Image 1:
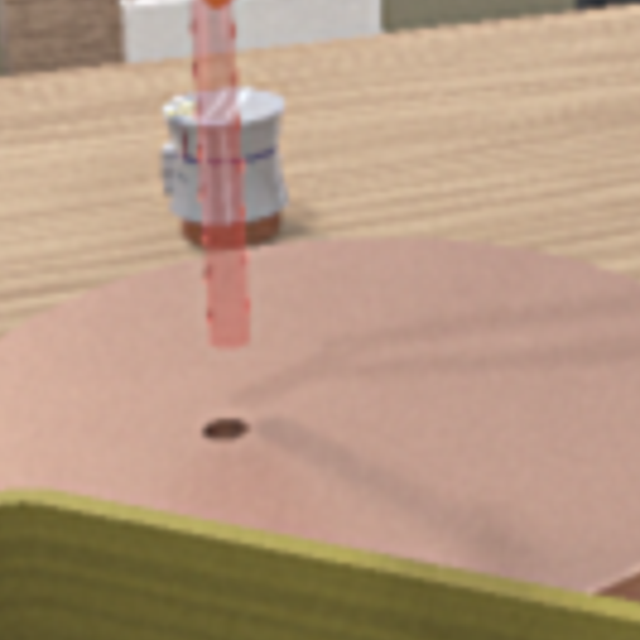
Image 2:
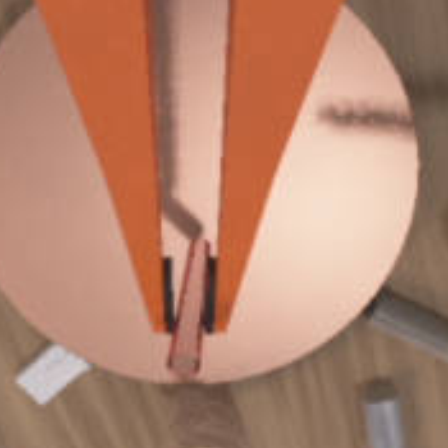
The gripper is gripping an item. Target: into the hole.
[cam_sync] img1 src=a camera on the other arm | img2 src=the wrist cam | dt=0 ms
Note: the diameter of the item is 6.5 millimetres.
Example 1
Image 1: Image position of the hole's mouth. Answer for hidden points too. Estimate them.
(225, 429)

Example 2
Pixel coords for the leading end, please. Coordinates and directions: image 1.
(230, 341)

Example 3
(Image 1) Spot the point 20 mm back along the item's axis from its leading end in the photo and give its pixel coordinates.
(223, 217)

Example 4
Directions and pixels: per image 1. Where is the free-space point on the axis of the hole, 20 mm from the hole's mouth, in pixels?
(217, 306)

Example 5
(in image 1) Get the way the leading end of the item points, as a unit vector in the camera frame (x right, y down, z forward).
[0.02, 0.98, 0.21]

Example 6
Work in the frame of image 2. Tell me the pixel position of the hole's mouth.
(228, 241)

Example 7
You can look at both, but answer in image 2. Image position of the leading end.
(199, 248)

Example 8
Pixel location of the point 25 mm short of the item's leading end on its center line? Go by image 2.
(195, 276)

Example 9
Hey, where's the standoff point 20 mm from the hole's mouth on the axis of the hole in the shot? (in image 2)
(231, 261)

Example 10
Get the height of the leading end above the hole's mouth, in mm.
11

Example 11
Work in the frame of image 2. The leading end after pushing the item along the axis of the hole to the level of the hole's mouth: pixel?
(199, 238)

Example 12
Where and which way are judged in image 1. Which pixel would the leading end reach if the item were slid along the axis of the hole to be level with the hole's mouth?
(234, 403)

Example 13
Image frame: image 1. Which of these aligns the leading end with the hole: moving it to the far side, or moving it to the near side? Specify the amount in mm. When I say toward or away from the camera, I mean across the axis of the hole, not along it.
8 mm to the near side

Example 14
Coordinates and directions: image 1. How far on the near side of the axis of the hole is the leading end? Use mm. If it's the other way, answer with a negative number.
-8

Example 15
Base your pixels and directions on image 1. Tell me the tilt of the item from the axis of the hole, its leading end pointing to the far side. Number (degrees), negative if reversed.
-3

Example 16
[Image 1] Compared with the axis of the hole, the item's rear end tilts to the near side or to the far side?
Far side

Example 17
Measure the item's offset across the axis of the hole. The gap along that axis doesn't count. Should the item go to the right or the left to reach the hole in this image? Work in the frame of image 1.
The left

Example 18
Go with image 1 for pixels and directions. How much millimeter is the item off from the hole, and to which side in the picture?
2 mm to the right

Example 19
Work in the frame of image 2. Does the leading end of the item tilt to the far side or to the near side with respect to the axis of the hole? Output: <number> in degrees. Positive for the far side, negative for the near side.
0

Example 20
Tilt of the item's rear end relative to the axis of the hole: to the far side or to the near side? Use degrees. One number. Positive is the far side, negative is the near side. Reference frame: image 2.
0

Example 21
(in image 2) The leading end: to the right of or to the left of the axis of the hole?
Left

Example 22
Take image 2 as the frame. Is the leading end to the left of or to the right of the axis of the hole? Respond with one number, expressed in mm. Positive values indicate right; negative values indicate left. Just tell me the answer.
-8
